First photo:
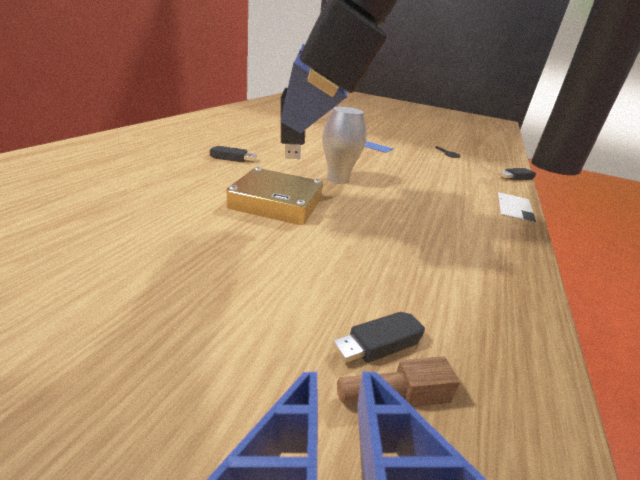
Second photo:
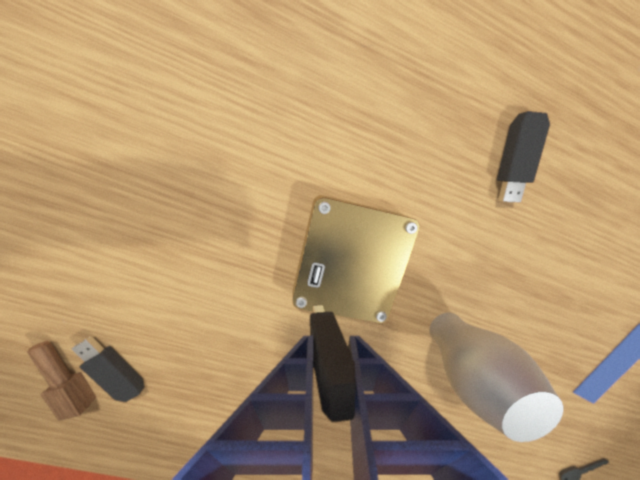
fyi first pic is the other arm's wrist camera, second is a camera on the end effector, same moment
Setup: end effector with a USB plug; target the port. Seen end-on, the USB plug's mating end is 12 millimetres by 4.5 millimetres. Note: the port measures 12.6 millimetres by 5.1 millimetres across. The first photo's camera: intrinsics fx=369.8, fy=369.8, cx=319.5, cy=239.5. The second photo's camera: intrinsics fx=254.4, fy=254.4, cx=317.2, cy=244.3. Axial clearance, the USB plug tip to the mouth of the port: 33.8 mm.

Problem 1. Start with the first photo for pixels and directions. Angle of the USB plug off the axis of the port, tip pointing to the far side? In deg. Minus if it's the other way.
-4
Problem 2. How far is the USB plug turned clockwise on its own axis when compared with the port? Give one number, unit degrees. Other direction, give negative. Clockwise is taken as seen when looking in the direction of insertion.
-14
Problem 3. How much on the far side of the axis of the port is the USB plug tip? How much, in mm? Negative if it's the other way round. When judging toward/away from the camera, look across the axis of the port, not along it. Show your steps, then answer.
The first photo: tip at (292, 158), port at (280, 196)
The second photo: tip at (317, 317), port at (316, 275)
Let g be the gap along the axis, d the offset away from the first photo's camera, and s the offset to the right in the first photo
s ≈ 7.2 mm
In the first photo it looks 29.9 mm out along the axis: 0.91 g + 0.41 d - 0.01 s = 29.9
In the second photo it looks -2.8 mm across the axis (right is positive): 0.99 d - 0.1 s = -2.8
Solving: g = 33.9 mm, d = -2.1 mm
=> -2.1
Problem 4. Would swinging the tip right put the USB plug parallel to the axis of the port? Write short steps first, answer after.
Tip at (292, 158)
20 mm back along its center line: (293, 132)
If it were straight, that would be at (294, 132)
The difference has a component of 1.7 px left
At about 1.34 px/mm, that's 1.7 / 1.34 = 1.3 mm
Its rear end leans asin(1.3 / 20) = 4° that way, so its tip points right
=> No
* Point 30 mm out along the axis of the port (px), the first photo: (283, 161)
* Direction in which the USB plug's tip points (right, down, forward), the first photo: [-0.05, 0.89, 0.45]
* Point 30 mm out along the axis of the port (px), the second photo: (320, 299)
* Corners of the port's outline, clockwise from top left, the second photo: (314, 264), (322, 266), (317, 285), (309, 284)
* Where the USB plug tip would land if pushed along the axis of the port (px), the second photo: (313, 286)
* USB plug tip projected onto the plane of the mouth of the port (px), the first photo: (289, 198)
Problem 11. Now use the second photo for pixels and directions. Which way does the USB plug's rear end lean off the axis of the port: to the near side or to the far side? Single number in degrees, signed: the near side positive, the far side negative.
3
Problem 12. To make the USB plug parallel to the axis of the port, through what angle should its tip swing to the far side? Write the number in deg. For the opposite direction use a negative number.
-3
